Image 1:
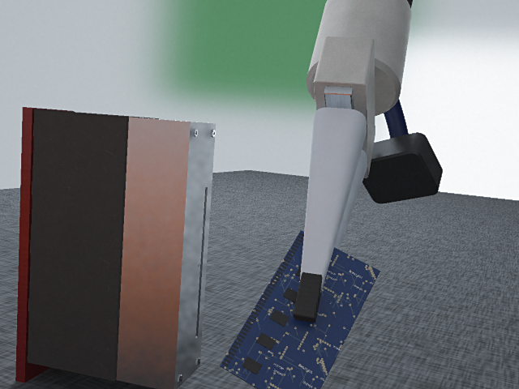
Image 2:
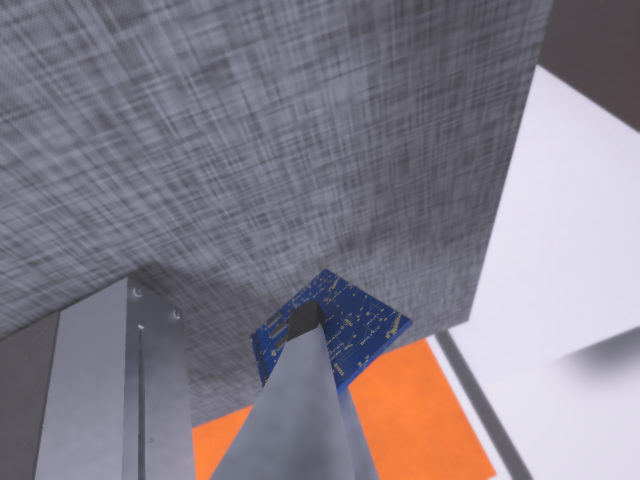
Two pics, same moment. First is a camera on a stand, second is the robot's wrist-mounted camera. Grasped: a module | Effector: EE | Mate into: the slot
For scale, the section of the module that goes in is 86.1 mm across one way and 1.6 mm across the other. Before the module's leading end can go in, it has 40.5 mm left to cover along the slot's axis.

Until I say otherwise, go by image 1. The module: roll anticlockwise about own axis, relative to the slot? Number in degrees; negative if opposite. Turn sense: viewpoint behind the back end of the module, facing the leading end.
-37.9
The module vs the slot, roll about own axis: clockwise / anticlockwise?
Clockwise
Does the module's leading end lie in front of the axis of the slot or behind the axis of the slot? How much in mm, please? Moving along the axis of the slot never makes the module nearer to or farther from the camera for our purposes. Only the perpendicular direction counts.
11 mm in front
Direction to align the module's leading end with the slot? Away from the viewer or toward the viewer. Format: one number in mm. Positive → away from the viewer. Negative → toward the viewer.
11
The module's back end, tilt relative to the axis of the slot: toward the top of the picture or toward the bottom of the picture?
Down
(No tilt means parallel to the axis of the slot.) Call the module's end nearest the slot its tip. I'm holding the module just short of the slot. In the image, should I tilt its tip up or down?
Down
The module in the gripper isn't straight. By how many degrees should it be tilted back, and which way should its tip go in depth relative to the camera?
4.0°, tip away from the camera
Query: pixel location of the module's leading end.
(262, 294)
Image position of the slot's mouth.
(201, 263)
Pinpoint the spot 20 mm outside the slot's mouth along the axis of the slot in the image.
(234, 268)
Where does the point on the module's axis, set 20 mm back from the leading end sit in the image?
(295, 312)
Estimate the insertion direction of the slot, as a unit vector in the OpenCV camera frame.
[-0.96, -0.11, 0.27]
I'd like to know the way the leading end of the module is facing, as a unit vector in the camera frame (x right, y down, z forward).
[-0.87, -0.44, 0.24]
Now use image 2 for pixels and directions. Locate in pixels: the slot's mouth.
(141, 439)
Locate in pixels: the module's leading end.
(260, 376)
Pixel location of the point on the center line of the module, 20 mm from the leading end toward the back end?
(301, 338)
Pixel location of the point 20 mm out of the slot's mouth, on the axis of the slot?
(192, 415)
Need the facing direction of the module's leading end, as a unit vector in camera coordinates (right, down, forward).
[-0.74, 0.65, -0.14]
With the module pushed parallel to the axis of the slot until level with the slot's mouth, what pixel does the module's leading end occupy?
(167, 420)
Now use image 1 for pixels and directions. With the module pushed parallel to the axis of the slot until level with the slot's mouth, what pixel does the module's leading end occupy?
(191, 283)
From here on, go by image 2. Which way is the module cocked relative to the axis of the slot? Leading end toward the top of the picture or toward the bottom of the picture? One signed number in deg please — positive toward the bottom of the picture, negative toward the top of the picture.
17.6
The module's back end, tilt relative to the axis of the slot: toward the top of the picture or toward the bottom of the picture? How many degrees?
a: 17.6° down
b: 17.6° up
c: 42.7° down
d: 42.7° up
b
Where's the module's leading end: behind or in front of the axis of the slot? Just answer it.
Behind
